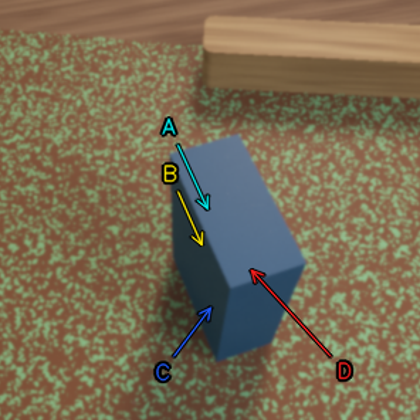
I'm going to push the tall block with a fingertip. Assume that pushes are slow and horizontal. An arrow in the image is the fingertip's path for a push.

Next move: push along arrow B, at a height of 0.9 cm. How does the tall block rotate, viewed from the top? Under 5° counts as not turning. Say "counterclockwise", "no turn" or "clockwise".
no turn
